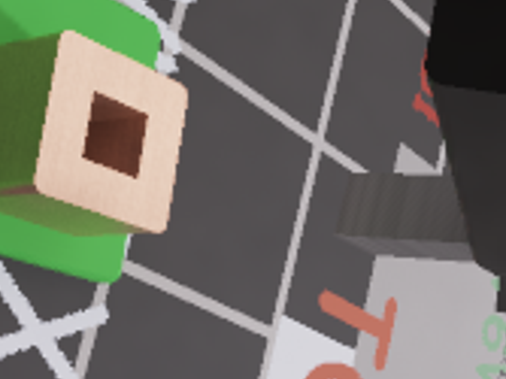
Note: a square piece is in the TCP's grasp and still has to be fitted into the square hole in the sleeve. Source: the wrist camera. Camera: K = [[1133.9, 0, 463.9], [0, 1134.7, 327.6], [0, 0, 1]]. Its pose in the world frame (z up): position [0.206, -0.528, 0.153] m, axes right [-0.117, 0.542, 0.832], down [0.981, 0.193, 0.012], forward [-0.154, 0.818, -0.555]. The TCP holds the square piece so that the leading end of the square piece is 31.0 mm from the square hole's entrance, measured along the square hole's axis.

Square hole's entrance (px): (116, 135)
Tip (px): (360, 214)
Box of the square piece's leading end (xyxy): [332, 172, 387, 255]
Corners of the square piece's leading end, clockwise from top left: (347, 172), (387, 195), (372, 255), (332, 235)
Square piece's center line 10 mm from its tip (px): (416, 217)
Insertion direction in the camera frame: [-0.83, -0.01, 0.55]
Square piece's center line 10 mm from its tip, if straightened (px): (418, 211)
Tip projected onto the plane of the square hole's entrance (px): (204, 223)
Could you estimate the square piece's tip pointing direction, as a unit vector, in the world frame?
[-0.09, 0.01, -1.00]
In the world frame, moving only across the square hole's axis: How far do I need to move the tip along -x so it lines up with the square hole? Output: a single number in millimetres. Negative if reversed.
7.7
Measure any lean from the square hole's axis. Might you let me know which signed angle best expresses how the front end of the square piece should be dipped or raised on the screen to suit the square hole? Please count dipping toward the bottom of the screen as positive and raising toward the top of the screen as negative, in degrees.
+4°
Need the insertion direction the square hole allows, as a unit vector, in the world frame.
[0.00, 0.00, -1.00]
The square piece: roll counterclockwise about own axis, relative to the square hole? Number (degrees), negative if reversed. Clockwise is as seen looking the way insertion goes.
-4
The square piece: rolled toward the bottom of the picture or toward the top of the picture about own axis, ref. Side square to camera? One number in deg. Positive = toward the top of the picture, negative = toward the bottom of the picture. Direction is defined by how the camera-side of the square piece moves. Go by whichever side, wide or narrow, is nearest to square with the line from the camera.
18
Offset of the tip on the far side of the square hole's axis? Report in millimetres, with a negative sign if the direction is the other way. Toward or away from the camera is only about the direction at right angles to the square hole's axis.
14.7
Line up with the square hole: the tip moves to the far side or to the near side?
Near side
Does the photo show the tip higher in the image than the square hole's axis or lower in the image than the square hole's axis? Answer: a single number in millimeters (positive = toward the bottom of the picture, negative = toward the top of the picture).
13.9
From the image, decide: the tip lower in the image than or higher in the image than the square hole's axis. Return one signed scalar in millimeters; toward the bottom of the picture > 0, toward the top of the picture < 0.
13.9
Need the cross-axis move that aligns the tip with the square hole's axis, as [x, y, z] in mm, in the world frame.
[-7.7, -18.8, 0.0]
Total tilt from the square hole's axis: 5°
